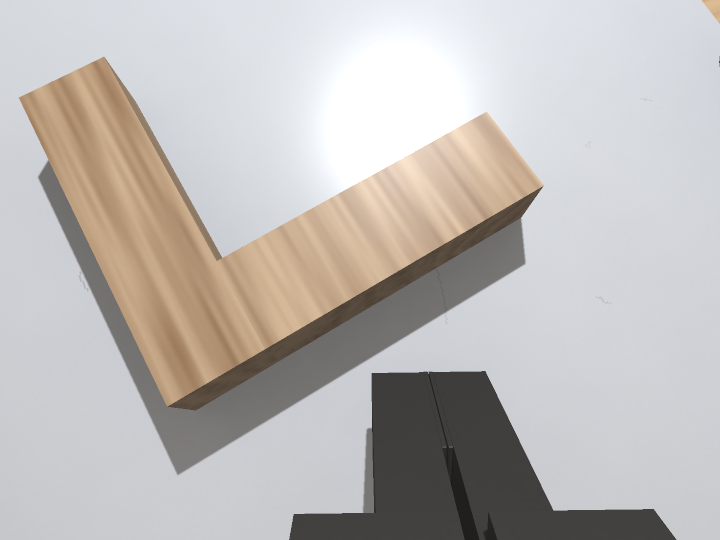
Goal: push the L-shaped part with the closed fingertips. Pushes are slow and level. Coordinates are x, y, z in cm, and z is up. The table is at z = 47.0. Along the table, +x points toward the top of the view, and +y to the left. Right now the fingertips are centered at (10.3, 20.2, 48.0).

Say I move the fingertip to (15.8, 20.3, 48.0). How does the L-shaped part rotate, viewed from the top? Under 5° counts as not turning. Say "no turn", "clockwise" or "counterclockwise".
counterclockwise

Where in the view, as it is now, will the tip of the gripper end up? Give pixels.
(419, 193)

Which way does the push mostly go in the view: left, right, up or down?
up
